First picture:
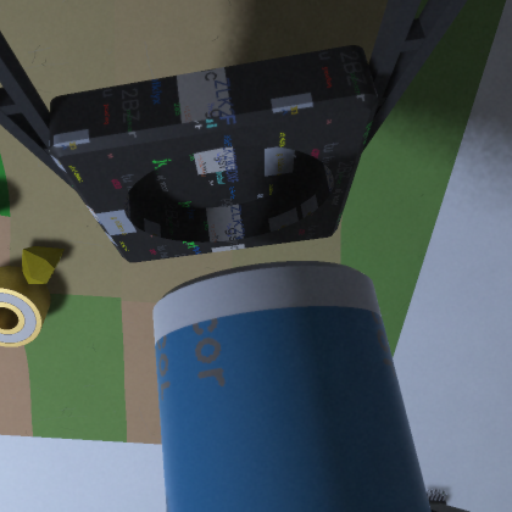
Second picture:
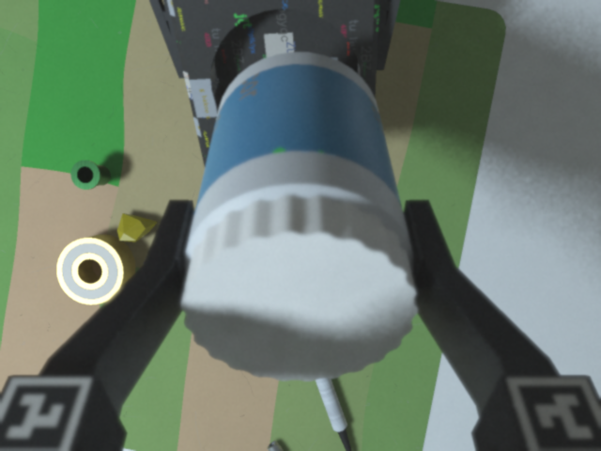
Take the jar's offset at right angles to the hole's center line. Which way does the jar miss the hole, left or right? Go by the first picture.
right
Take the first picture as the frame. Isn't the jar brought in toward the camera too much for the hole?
No
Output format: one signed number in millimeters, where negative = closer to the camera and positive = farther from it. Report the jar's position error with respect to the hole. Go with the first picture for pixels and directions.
2.7
